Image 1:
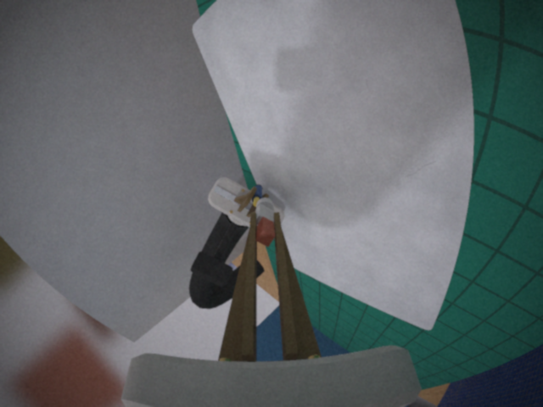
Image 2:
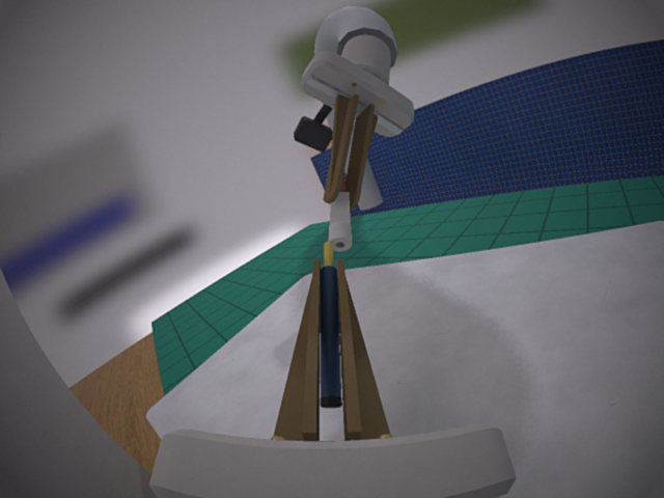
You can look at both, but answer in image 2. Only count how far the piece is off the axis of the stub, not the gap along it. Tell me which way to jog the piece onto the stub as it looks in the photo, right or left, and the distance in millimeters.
Left, 8 millimeters

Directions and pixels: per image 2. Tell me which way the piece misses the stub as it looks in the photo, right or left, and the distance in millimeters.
Right, 8 millimeters

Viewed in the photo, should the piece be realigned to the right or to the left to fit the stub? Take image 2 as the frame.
Left

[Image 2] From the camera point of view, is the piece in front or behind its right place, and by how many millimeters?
Behind, 3 mm

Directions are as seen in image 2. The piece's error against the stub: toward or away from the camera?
Away

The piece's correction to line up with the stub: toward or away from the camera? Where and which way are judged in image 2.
Toward

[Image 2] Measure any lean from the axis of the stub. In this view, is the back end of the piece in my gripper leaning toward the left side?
No

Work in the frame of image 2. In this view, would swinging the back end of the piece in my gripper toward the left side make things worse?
No

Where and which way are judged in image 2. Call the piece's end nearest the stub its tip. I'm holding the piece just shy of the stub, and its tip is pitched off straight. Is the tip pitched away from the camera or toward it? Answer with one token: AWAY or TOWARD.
AWAY
